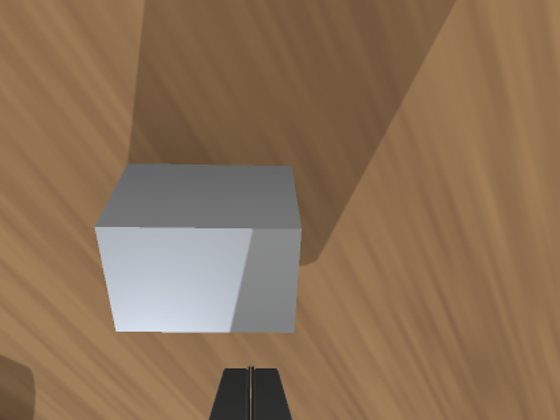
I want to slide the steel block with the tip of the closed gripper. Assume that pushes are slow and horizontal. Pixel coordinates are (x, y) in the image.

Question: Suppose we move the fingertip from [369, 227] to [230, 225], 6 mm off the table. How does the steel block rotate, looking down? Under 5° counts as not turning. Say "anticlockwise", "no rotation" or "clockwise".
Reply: no rotation
